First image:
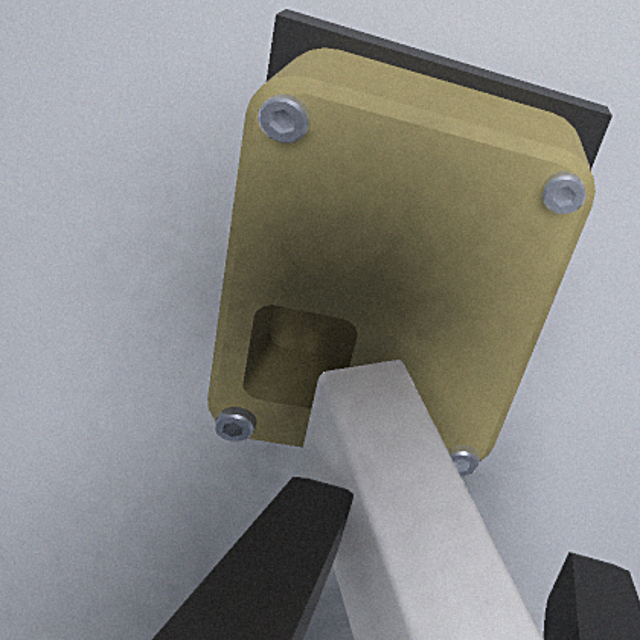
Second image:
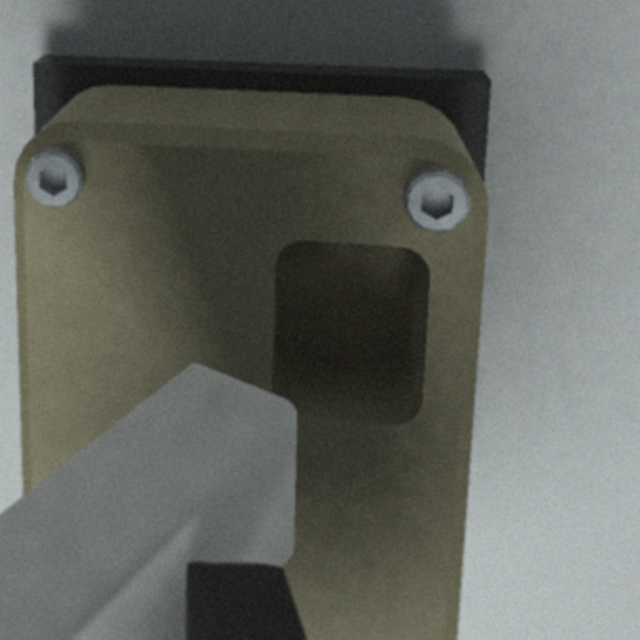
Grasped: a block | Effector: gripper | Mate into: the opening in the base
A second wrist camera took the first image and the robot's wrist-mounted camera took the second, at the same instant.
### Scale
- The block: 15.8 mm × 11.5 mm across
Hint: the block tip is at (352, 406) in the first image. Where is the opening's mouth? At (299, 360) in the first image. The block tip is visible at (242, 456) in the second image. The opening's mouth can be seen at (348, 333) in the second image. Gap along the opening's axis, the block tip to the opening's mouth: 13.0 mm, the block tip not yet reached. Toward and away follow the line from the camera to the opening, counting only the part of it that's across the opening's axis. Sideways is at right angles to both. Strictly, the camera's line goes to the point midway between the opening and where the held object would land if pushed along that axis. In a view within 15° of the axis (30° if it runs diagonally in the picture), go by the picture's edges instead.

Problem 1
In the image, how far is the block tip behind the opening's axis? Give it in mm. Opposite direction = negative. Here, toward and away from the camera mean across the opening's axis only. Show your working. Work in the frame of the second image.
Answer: The second image: tip at (242, 456), opening at (348, 333)
The first image: tip at (352, 406), opening at (299, 360)
Let g be the gap along the axis, d the offset away from the second image's camera, and s the offset to the right in the second image
s ≈ -9.9 mm
In the second image it looks 10.5 mm out along the axis: 0.47 g + 0.88 d + 0.09 s = 10.5
In the first image it looks 3.8 mm out along the axis: 0.7 g - 0.71 d + 0.1 s = 3.8
Solving: g = 13.0 mm, d = 6.0 mm
Answer: 6.0
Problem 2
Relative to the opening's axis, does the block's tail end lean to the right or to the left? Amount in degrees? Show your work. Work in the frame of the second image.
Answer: Tip at (242, 456)
20 mm back along its center line: (98, 598)
If it were straight, that would be at (220, 634)
The difference has a component of 127.9 px to the left
At about 13.68 px/mm, that's 127.9 / 13.68 = 9.3 mm
Its tail end leans asin(9.3 / 20) = 28° that way, so its tip points to the right
Answer: 28 deg left
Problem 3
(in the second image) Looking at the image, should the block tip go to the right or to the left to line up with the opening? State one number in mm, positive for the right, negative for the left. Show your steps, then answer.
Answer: Tip at (242, 456), opening at (348, 333)
Gap along the axis ≈ 13.0 mm
Pushed straight in, it lands at (251, 378)
Its miss has a component of 96.1 px to the left
Scale that way ≈ 9.74 px/mm
Offset = 96.1 / 9.74 = 9.9 mm
Answer: 9.9
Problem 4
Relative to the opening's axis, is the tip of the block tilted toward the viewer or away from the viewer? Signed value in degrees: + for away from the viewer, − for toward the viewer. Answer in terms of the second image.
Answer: -2
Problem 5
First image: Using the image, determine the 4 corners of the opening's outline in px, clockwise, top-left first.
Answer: (256, 301), (360, 322), (337, 413), (240, 396)
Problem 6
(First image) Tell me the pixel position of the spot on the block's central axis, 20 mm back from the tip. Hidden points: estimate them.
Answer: (402, 536)
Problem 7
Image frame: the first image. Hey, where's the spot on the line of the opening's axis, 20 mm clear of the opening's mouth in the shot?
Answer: (253, 469)
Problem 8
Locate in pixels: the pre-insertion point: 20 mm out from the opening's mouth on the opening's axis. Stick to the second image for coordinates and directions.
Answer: (357, 456)
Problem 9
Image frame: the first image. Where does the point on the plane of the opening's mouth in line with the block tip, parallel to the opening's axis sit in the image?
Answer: (369, 343)
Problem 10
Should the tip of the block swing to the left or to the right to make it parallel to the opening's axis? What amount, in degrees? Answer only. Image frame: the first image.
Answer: 28 deg right
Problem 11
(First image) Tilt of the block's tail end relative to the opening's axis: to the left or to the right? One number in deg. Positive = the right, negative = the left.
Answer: 28
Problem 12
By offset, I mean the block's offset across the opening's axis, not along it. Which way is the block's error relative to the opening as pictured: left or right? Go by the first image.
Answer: Right
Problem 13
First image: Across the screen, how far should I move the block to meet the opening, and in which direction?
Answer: 9.3 mm to the left
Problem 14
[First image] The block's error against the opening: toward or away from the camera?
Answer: Toward
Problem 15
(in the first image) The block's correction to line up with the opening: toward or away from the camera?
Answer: Away
